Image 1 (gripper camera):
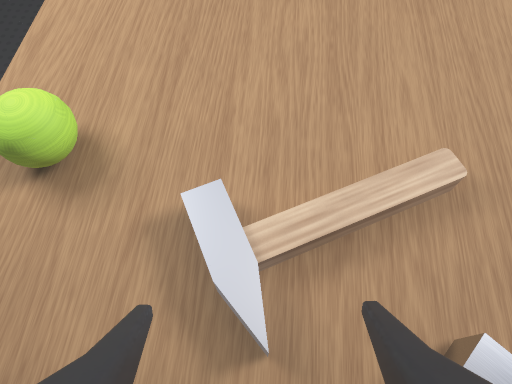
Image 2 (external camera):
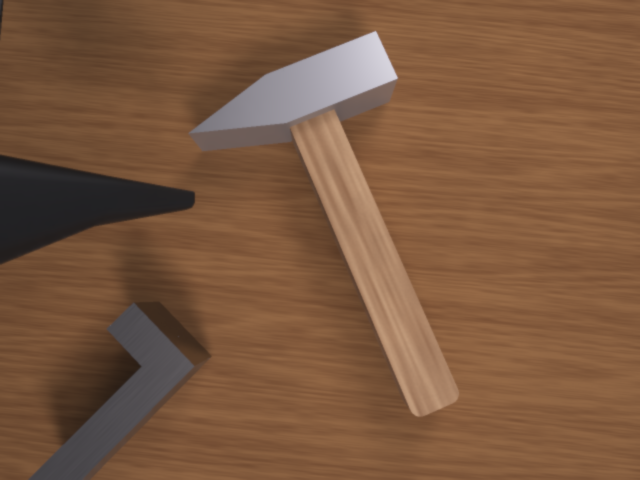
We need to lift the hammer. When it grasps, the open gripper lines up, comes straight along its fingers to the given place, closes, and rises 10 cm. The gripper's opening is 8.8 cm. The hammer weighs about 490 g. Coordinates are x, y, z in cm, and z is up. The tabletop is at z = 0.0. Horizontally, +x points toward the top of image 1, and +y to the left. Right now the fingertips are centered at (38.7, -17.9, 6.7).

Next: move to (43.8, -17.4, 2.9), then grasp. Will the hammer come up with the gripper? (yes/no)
no

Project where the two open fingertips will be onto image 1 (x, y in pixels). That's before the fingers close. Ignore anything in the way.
(171, 231) and (324, 229)

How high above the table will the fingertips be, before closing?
2.9 cm
